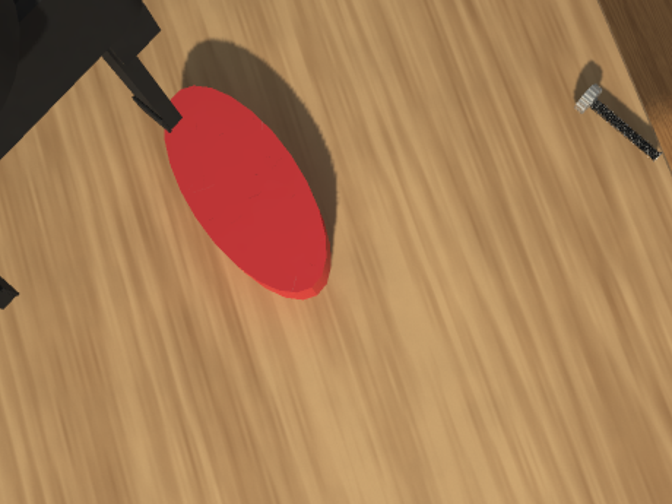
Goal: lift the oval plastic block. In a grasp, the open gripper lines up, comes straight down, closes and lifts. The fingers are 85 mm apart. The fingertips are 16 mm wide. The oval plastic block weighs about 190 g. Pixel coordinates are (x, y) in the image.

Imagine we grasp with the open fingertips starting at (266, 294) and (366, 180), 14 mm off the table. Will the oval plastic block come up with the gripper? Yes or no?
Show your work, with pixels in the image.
Way in: clear.
The fingers overlap it by 19 mm from their tips.
Width at the pads: 48 mm
Once gripped, the pads press on it about 20° from head-on.
Weight: about 190 g
Center of mass: (248, 193), 46 mm horizontally from the middle of where it's gripped
The pads can hold that.
Answer: Yes
